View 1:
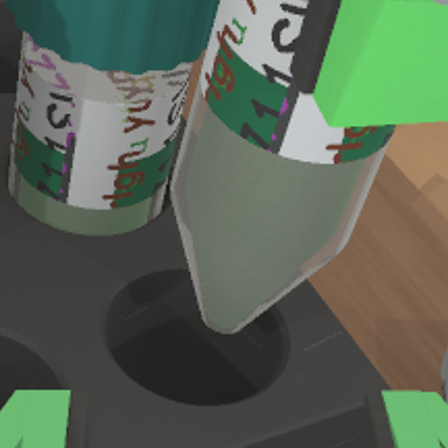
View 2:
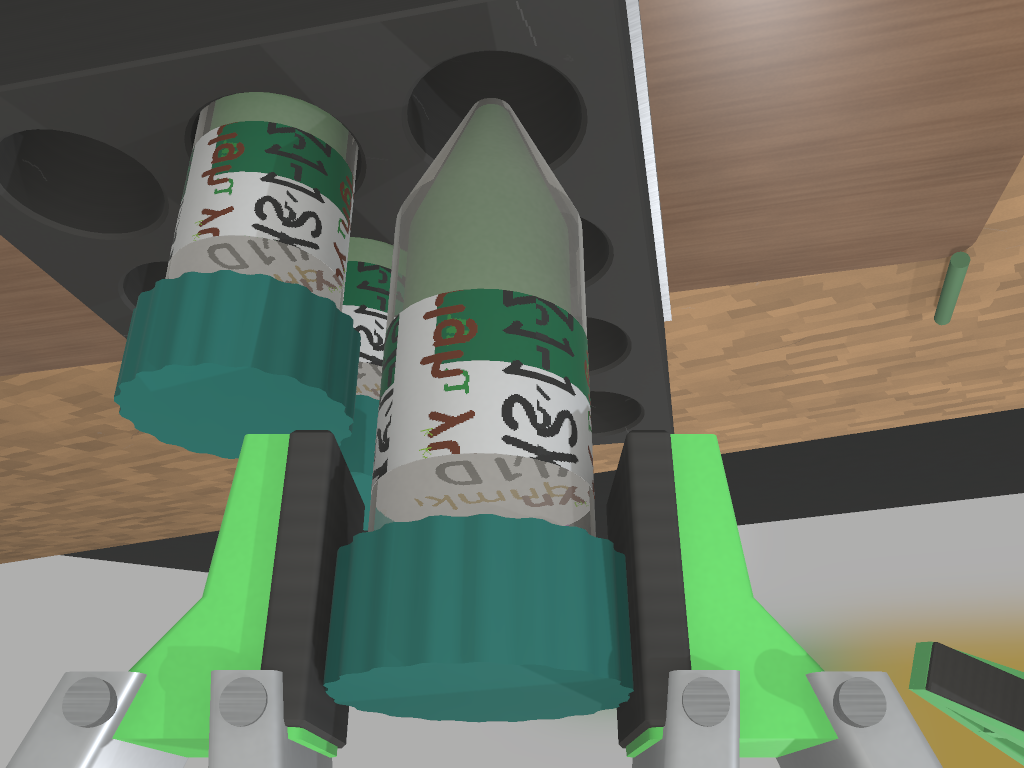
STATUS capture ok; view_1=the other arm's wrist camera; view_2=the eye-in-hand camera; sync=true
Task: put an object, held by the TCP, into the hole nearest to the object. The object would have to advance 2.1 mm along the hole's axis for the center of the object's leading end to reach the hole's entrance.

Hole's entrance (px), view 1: (195, 330)
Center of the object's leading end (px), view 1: (222, 317)
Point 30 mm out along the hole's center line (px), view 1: (231, 192)
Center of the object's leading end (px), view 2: (491, 114)
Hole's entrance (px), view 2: (494, 124)
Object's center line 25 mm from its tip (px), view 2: (489, 236)
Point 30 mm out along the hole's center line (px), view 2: (492, 274)
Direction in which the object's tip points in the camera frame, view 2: [0.01, -0.87, 0.49]
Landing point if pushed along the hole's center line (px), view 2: (491, 104)
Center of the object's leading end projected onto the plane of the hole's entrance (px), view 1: (220, 326)
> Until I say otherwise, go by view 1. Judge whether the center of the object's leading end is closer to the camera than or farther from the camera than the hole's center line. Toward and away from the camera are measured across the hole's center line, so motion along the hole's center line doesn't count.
Farther
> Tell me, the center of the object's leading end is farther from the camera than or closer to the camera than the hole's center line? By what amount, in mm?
2.4 mm farther
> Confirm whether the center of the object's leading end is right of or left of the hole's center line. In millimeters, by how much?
3.6 mm right
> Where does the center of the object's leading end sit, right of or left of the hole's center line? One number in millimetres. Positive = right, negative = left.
3.6
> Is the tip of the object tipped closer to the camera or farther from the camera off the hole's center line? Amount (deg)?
1.6 degrees closer
